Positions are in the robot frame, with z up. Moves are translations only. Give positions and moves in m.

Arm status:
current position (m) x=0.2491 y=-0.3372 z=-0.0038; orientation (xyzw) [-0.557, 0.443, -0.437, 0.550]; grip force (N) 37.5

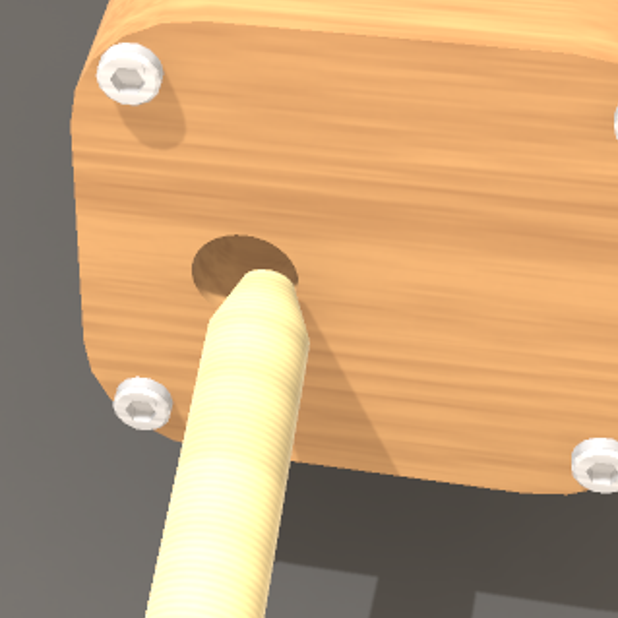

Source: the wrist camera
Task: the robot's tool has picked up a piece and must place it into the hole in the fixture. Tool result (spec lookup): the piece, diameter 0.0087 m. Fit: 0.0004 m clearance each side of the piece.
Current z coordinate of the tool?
-0.0038 m
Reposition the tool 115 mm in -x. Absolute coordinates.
x=0.1341 y=-0.3372 z=-0.0038
